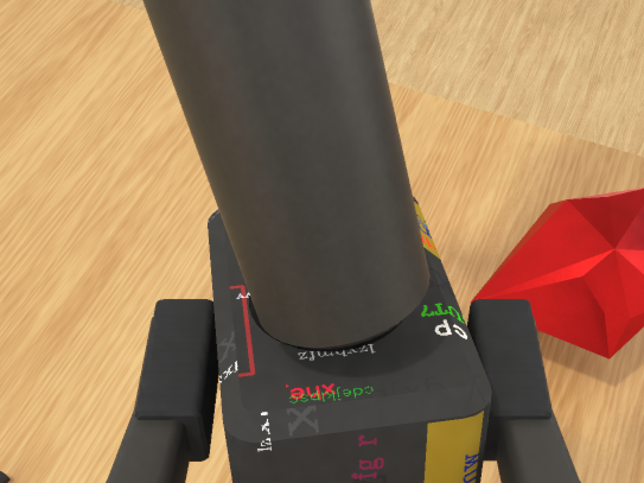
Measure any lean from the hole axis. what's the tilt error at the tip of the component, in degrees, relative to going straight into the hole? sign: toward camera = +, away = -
+5°

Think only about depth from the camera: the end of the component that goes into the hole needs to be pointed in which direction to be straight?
Away from the camera

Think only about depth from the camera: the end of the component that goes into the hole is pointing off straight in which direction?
Toward the camera

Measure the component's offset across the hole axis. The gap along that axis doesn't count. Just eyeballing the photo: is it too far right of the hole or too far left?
It's too far right.

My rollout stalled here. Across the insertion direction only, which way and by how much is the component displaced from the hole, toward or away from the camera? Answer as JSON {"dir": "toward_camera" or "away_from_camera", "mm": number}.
{"dir": "toward_camera", "mm": 8.5}

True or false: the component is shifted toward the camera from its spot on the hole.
True

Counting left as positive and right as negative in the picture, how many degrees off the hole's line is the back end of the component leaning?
12°

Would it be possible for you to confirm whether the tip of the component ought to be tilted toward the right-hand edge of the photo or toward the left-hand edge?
It ought to be tilted toward the left-hand edge.
